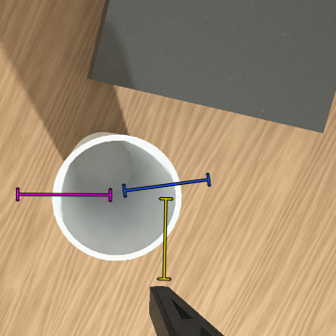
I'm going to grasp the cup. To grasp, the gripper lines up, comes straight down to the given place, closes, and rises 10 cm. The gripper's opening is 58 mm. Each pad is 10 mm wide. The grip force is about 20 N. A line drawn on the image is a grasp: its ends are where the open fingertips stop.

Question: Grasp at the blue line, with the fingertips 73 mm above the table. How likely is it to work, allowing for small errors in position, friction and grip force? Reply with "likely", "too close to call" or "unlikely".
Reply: likely
